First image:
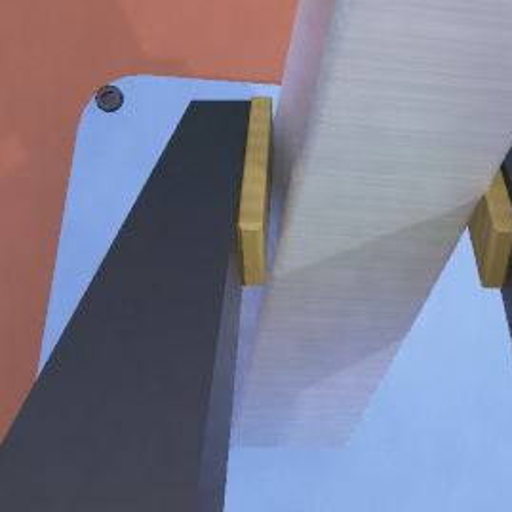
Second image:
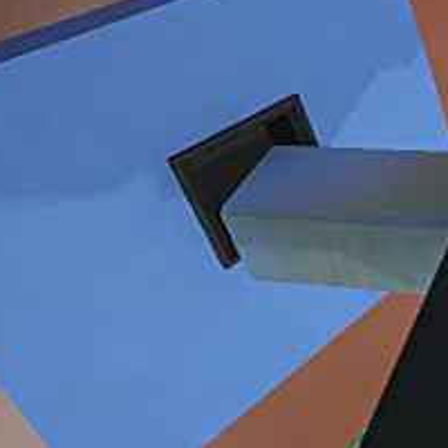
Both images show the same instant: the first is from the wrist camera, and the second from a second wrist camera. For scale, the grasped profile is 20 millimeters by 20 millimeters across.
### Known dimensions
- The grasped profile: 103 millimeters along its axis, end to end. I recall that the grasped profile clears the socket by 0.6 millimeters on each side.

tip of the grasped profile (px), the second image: (265, 211)
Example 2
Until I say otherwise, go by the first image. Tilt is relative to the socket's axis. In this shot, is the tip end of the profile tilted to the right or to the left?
It's tilted to the left.
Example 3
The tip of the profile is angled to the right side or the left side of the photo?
It is angled to the left side.
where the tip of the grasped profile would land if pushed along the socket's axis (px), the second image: (250, 201)
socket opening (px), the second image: (263, 180)
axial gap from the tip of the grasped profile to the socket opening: 7.3 mm
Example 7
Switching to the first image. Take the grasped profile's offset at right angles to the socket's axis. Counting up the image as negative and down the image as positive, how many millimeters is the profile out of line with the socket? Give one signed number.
+4.3 mm
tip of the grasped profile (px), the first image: (286, 384)
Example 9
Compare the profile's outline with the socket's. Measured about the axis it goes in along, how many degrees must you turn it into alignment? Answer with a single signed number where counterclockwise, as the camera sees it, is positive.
-4 degrees
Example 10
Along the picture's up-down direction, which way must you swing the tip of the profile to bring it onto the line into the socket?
Upward
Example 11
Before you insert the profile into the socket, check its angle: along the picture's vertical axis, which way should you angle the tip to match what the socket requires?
Up
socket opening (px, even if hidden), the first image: (274, 353)
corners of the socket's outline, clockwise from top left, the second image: (193, 166), (290, 114), (322, 191), (235, 248)
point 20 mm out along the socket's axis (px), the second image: (307, 206)
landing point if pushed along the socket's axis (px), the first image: (287, 378)
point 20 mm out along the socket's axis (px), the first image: (268, 365)
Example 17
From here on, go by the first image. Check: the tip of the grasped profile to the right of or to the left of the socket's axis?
right
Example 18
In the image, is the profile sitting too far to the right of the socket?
Yes
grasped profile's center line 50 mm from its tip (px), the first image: (347, 210)
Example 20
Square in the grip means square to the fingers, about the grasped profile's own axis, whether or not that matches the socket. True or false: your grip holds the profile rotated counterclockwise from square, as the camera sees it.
True
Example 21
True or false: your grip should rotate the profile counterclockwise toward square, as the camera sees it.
False
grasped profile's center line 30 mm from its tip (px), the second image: (401, 218)
